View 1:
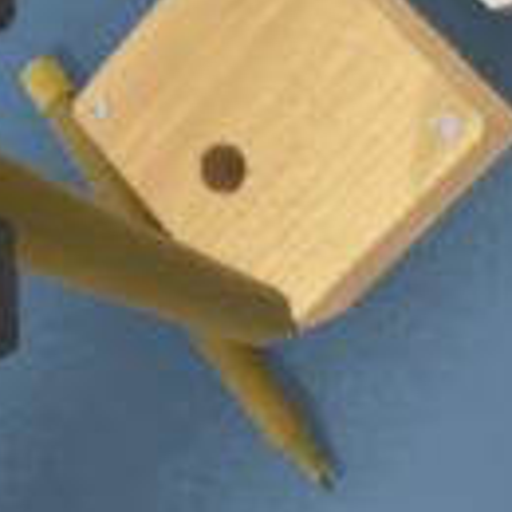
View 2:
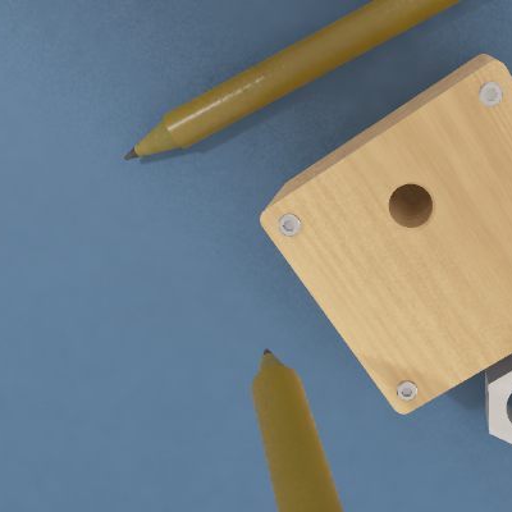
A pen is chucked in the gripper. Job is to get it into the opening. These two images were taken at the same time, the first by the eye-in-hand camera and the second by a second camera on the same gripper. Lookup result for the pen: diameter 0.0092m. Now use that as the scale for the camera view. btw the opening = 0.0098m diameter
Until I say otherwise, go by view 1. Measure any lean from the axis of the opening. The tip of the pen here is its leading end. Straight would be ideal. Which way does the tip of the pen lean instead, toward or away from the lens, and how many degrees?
Away from the lens, 7.3°

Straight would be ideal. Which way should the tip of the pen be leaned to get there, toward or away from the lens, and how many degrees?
Toward the lens, 7.3°

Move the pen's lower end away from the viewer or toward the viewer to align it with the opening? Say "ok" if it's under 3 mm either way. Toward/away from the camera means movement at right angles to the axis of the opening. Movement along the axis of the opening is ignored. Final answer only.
Away

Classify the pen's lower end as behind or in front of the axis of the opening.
In front

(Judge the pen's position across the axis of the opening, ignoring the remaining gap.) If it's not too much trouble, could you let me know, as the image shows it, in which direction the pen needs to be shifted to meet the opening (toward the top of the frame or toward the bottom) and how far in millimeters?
Toward the top of the frame, 29.0 mm

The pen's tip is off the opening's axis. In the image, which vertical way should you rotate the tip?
Up

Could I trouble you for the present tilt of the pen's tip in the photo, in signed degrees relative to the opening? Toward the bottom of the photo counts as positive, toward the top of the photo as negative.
+15.8°

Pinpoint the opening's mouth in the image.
(221, 170)

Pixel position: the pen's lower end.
(296, 328)

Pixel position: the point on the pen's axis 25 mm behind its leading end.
(236, 305)

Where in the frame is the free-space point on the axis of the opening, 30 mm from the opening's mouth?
(139, 176)

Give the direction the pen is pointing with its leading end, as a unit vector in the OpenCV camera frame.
[0.16, 0.29, 0.94]

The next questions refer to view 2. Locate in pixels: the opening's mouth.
(410, 206)

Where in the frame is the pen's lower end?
(266, 350)

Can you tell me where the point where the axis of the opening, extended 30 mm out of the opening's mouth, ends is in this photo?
(409, 239)

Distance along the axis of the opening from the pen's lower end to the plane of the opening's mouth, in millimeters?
30.3 mm

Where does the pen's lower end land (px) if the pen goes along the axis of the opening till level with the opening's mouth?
(288, 302)

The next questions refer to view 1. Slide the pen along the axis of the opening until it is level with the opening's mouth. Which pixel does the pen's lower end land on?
(361, 299)

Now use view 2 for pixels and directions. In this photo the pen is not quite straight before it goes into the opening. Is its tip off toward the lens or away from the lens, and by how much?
Toward the lens, 1.5°

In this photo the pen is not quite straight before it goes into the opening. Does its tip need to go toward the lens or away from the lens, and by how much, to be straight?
Away from the lens, 1.5°

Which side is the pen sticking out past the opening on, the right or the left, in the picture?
left

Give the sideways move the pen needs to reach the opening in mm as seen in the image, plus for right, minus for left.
+20.2 mm
